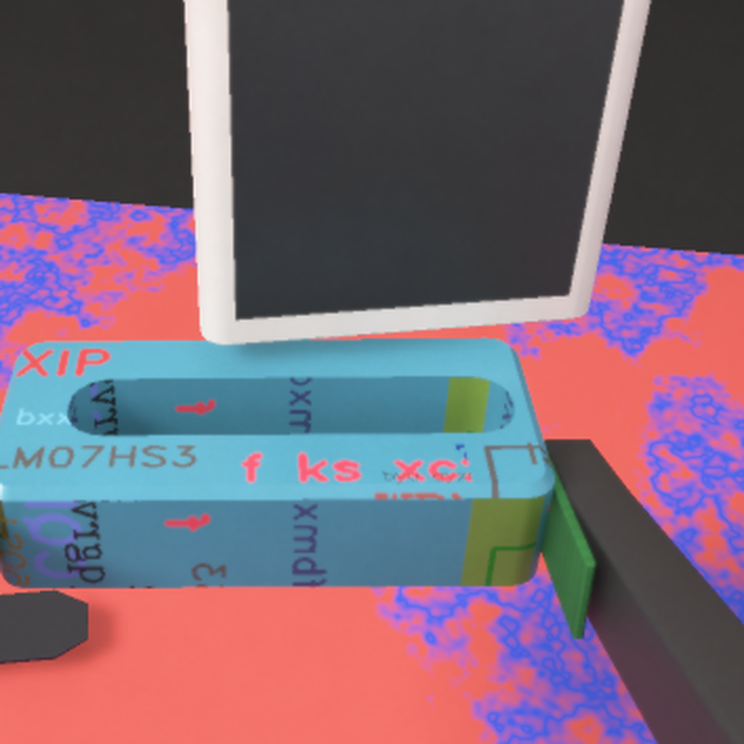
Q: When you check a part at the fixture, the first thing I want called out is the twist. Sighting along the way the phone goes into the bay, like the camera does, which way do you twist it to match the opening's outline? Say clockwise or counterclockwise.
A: clockwise

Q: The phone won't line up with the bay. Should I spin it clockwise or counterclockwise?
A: Spin it 7° clockwise.

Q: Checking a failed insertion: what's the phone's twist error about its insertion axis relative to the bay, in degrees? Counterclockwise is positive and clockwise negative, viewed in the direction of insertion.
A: 7°

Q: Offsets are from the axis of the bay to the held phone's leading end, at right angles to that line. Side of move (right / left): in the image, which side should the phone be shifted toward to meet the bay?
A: Left

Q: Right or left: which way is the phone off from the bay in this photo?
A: It's off to the right.

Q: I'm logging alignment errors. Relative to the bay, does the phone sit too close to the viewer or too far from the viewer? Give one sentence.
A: It sits too far from the viewer.

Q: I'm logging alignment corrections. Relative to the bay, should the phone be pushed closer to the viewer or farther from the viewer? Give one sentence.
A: It should be pushed closer to the viewer.
